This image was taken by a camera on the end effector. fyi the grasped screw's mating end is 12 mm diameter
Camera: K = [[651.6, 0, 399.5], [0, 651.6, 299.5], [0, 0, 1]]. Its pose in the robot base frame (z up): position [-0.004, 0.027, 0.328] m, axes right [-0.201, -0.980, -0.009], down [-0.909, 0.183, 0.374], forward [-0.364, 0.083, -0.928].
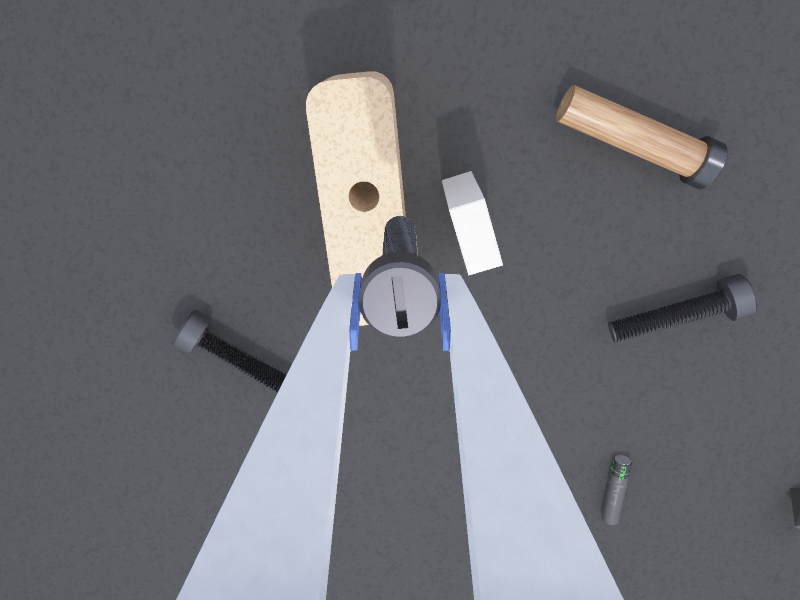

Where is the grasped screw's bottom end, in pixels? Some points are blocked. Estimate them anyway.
(400, 230)

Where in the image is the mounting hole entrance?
(363, 196)

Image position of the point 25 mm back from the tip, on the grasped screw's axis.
(400, 251)

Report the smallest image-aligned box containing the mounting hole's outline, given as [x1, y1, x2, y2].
[348, 181, 379, 211]

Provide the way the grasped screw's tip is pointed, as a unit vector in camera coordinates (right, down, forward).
[0.00, -0.38, 0.93]

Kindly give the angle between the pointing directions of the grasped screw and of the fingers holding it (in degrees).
12

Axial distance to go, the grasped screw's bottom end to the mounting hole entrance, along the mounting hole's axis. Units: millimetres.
Can't tell exactly from nearly end-on: probably 29 to 59 mm. A side view would settle it.

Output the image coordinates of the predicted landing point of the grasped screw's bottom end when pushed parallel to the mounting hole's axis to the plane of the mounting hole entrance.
(400, 203)

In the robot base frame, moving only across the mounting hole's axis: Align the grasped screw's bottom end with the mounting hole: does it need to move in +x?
yes

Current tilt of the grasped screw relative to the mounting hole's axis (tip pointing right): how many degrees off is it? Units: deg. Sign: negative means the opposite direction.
-1

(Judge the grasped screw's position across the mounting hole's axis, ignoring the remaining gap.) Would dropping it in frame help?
No

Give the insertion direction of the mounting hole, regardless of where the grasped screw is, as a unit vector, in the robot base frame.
[0.00, 0.00, -1.00]

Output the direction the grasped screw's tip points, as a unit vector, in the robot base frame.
[0.01, 0.01, -1.00]

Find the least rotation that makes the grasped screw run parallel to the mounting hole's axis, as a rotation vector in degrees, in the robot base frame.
[0, 0, 0]
